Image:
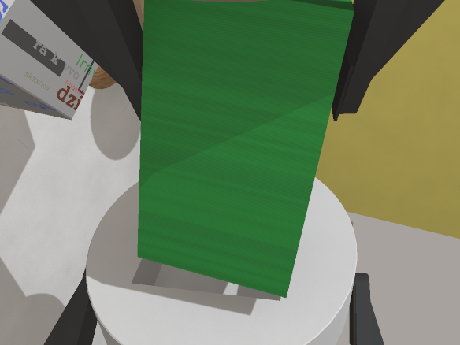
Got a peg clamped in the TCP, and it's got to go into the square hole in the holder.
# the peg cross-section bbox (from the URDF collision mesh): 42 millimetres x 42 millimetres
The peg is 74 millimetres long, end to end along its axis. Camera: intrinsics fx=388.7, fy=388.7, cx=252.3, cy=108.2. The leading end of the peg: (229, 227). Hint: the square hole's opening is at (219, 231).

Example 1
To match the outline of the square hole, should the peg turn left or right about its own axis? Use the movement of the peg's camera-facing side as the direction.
right
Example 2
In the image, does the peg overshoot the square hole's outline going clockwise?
Yes.
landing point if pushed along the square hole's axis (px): (231, 249)
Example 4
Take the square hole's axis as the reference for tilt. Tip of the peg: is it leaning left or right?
Left.
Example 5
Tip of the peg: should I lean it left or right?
Right.
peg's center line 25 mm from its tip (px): (239, 159)
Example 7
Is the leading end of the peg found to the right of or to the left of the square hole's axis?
right
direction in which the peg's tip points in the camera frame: [-0.14, 0.91, 0.39]
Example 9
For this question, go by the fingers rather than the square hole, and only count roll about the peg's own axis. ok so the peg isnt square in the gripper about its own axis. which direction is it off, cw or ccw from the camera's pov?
cw
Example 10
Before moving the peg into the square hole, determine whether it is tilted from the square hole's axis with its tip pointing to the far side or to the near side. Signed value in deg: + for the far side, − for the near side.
-7
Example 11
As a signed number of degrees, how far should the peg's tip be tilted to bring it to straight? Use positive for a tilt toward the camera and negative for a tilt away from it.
-7°
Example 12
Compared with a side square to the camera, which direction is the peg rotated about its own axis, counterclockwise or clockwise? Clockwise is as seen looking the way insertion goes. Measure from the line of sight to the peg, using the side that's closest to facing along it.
clockwise
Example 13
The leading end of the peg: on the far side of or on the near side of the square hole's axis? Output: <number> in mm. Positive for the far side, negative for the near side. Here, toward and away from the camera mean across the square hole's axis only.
-8
